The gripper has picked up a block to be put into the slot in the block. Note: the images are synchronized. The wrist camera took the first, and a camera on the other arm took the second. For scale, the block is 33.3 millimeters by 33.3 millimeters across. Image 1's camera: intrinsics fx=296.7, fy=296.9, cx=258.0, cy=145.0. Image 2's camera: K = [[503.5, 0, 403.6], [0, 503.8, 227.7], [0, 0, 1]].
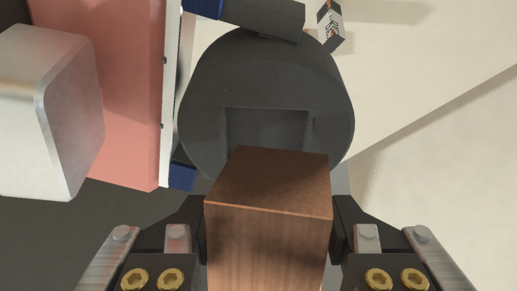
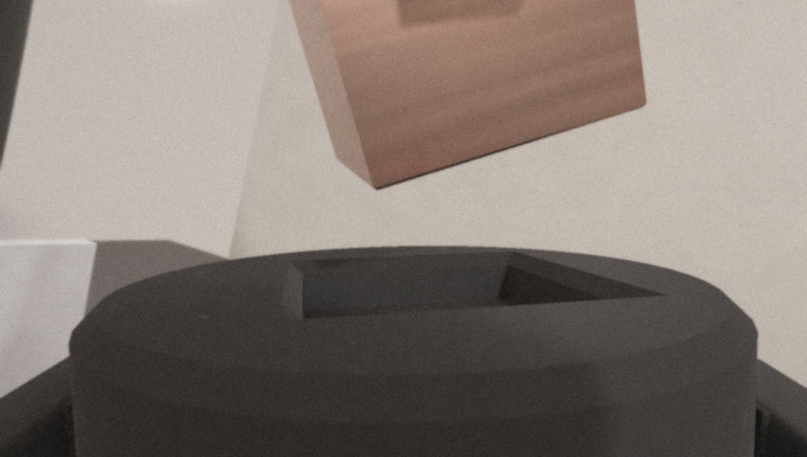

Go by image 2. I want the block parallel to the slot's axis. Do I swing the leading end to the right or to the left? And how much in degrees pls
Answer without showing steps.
left, 13 degrees
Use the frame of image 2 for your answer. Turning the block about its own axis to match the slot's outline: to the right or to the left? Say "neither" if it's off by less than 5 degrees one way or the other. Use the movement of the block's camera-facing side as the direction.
neither
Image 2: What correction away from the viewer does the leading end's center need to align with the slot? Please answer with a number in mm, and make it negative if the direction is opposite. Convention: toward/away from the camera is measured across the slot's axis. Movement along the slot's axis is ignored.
-7
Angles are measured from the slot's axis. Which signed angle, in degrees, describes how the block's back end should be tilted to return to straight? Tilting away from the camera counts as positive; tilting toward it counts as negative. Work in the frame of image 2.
+14°
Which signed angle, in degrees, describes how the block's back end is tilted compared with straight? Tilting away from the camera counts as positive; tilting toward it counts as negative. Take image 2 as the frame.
-14°
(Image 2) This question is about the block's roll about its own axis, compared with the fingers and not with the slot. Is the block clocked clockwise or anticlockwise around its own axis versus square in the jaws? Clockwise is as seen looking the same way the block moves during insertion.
clockwise
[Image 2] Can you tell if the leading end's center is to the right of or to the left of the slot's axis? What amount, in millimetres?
right, 4 mm
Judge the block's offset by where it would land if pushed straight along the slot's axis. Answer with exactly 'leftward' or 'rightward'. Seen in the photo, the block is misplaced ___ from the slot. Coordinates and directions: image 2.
rightward
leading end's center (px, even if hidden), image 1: (278, 187)
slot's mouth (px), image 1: (265, 145)
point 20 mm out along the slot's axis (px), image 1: (264, 180)
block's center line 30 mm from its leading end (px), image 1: (267, 240)
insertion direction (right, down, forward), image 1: [0.03, -0.65, 0.76]
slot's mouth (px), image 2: (436, 274)
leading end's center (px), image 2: (464, 139)
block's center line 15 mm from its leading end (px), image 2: (439, 29)
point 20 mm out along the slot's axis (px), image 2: (434, 118)
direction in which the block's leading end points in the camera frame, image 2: [0.25, 0.93, 0.28]
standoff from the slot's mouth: 18 mm
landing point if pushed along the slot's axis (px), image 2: (465, 265)
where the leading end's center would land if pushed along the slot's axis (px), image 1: (277, 156)
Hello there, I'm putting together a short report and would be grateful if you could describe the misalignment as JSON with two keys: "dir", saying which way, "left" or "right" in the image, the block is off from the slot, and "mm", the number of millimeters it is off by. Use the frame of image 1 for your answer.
{"dir": "right", "mm": 5}
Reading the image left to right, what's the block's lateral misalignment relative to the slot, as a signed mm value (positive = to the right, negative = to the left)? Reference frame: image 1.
+5 mm
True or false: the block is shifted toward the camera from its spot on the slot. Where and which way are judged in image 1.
False
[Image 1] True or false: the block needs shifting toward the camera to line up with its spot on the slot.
True
